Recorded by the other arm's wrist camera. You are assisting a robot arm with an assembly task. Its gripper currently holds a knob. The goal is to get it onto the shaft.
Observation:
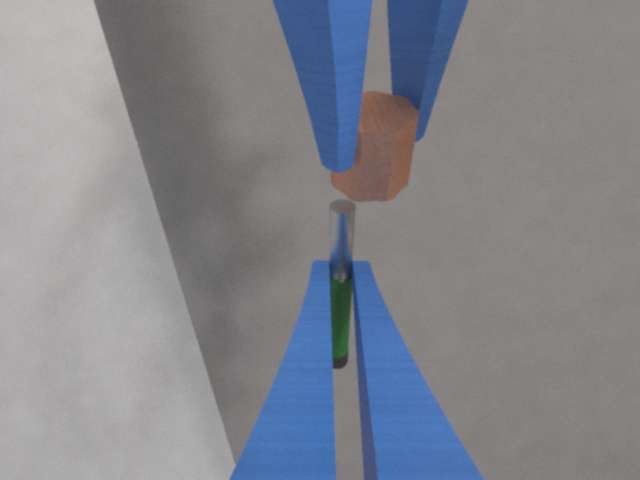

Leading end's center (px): (369, 179)
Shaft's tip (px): (342, 206)
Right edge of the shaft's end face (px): (355, 207)
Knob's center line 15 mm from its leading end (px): (372, 136)
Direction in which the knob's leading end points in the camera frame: [0.04, 0.70, 0.71]
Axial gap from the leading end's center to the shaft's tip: 7.9 mm
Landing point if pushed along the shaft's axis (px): (367, 200)
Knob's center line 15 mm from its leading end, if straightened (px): (373, 133)
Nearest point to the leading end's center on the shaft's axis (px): (343, 184)

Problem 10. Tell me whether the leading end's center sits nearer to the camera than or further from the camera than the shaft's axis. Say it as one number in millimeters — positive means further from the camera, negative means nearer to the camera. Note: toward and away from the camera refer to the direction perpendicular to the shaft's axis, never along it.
+4.1

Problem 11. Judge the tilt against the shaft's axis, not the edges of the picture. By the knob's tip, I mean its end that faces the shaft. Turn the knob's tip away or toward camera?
toward

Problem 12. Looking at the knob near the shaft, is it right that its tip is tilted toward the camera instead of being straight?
No

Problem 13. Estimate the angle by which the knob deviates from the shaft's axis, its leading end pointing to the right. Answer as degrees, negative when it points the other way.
+1

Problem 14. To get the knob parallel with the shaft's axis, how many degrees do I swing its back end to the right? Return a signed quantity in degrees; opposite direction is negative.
+1
